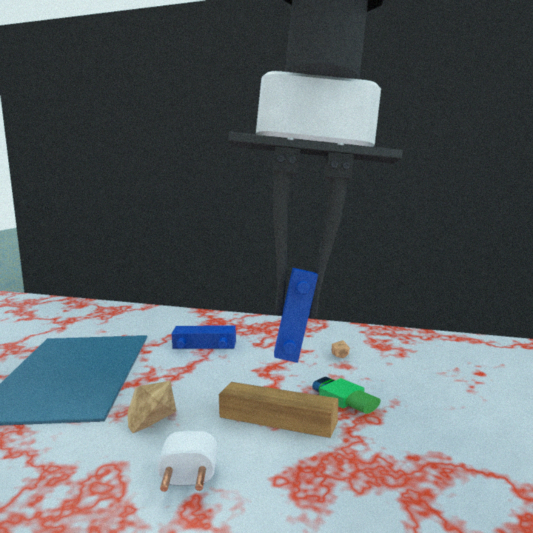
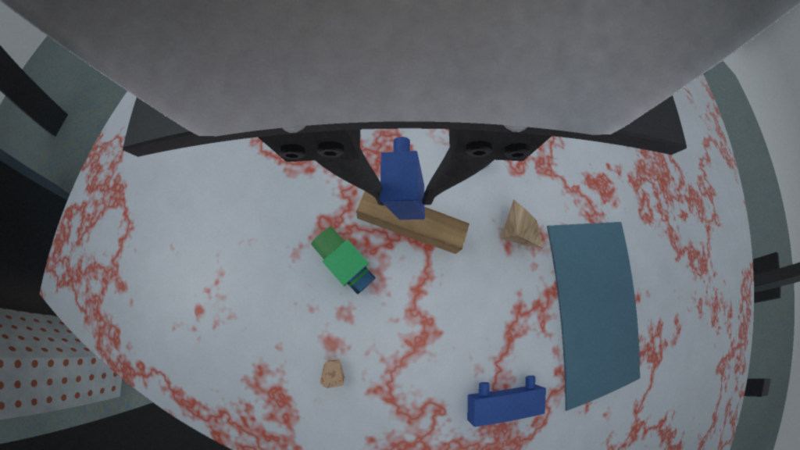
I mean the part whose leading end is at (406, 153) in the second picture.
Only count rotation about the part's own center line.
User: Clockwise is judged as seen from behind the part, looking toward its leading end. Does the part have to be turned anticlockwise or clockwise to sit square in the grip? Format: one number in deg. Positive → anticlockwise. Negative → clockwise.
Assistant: -7
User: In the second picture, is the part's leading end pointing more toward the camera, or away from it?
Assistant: away
